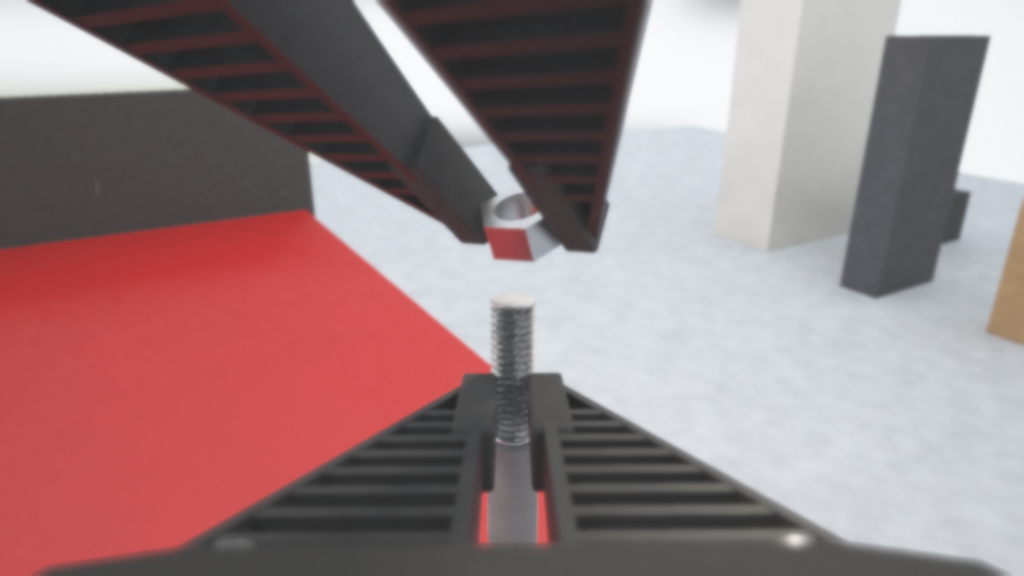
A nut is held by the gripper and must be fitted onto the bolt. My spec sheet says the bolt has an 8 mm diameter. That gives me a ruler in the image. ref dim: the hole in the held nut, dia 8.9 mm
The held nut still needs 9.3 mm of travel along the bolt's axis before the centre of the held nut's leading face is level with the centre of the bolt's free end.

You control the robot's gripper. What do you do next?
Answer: Tilt the nut's rear end 13° right and 20° farther from the camera, pivoting on its leading end. Move the nut 2.5 mm left and 4.2 mm closer to the camera. Then slide it straight on.
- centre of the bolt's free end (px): [513, 298]
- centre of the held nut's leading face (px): [528, 239]
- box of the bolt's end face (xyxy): [490, 292, 535, 306]
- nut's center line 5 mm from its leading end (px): [522, 215]
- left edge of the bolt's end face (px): [490, 298]
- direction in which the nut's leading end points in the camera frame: [0.23, 0.78, 0.58]
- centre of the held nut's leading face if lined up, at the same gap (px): [513, 245]
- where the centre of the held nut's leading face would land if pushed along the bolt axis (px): [528, 291]
